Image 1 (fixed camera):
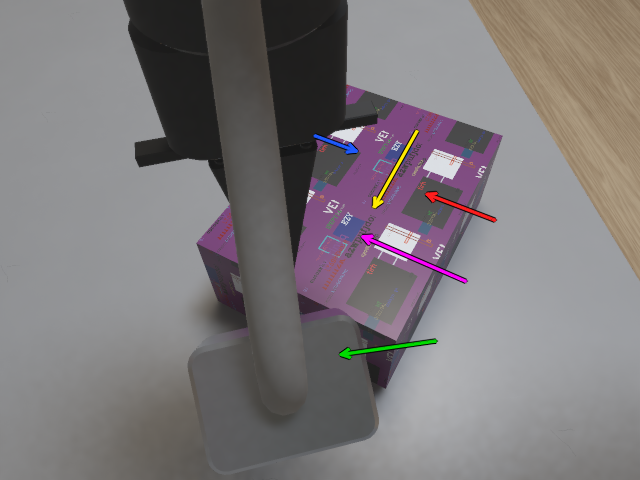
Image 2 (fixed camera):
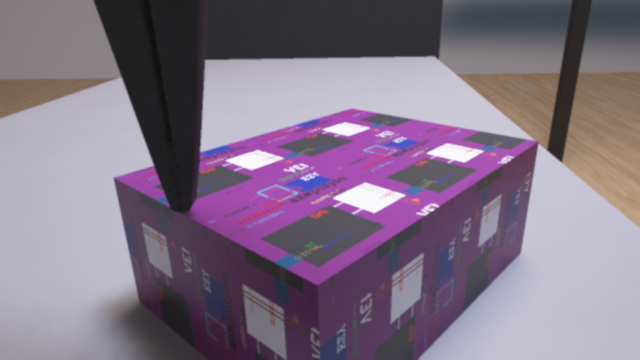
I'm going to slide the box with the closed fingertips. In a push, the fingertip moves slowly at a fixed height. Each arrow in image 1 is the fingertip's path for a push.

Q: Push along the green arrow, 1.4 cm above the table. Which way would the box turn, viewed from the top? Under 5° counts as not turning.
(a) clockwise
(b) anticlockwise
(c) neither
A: a
